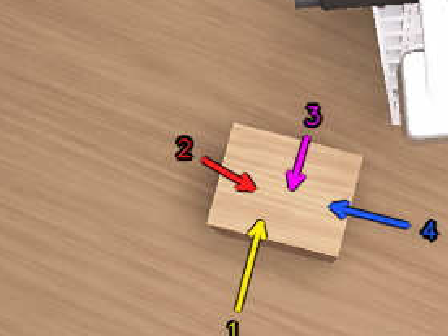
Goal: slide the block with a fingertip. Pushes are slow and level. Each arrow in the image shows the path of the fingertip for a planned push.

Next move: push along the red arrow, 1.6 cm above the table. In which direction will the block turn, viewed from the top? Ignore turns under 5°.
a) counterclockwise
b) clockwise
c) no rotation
c
